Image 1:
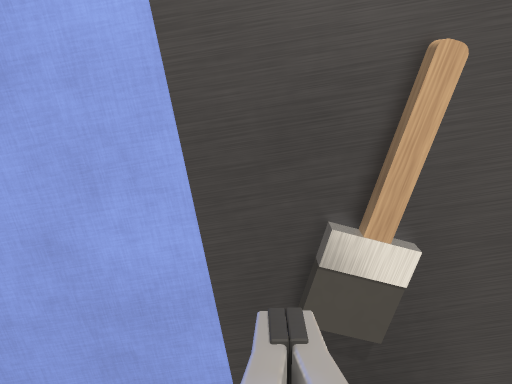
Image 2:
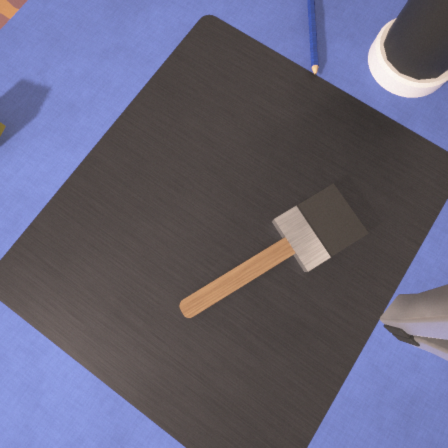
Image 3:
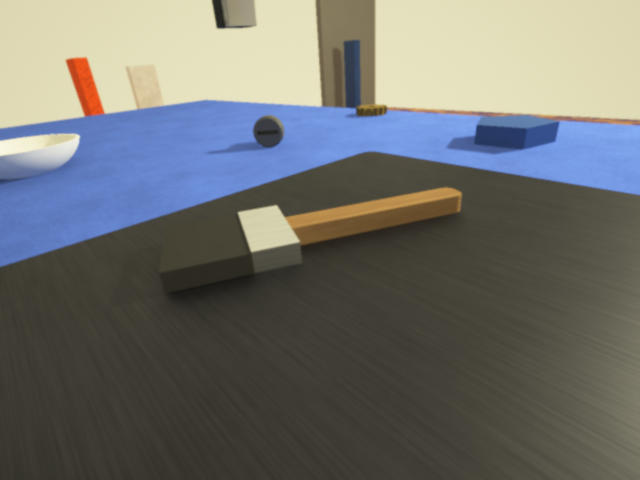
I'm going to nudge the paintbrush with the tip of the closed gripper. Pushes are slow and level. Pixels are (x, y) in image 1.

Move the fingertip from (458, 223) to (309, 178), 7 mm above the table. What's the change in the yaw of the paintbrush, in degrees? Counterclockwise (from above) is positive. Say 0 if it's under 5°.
46
